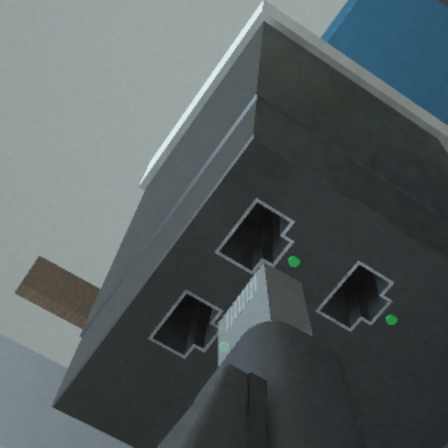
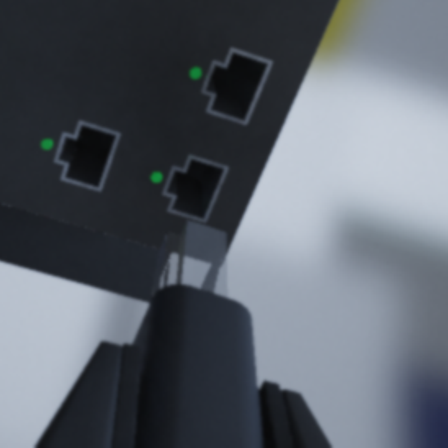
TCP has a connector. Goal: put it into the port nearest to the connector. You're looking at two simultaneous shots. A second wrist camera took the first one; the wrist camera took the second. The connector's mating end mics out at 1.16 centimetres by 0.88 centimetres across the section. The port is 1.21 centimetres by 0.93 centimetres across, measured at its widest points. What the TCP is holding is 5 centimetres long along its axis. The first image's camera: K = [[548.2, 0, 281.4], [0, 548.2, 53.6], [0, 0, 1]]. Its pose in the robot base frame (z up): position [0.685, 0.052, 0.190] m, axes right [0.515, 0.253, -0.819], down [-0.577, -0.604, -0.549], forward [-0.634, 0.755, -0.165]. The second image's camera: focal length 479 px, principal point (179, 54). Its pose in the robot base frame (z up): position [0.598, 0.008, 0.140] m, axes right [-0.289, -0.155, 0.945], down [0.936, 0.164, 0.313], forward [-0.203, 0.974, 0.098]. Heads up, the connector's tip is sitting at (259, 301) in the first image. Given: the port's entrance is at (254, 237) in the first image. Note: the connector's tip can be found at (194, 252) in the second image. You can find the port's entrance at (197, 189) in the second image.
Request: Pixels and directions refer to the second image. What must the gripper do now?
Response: Swing the connector's tail end 4.7 deg right and 3.8 deg toward the camera, pivoting on its tip. Shift the connector 1 mm right and 1 mm toward the camera. Then slide it straight in.
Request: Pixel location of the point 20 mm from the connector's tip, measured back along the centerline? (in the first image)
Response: (271, 422)
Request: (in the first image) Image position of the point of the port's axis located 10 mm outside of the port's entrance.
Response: (252, 274)
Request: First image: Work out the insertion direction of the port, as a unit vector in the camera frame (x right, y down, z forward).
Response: [-0.01, -0.28, 0.96]
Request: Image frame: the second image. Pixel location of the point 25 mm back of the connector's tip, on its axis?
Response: (185, 411)
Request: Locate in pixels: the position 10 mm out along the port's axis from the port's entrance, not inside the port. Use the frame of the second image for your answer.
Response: (200, 220)
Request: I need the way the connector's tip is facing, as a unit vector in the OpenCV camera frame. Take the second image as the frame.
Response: [0.07, -0.35, 0.94]
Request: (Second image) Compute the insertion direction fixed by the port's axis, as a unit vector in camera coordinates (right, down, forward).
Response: [-0.01, -0.28, 0.96]
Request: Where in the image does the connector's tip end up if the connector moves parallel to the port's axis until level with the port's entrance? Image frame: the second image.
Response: (191, 194)
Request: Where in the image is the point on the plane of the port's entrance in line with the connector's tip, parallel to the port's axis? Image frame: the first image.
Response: (262, 233)
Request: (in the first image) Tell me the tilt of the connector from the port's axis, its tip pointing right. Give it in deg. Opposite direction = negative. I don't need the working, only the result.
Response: -5.3
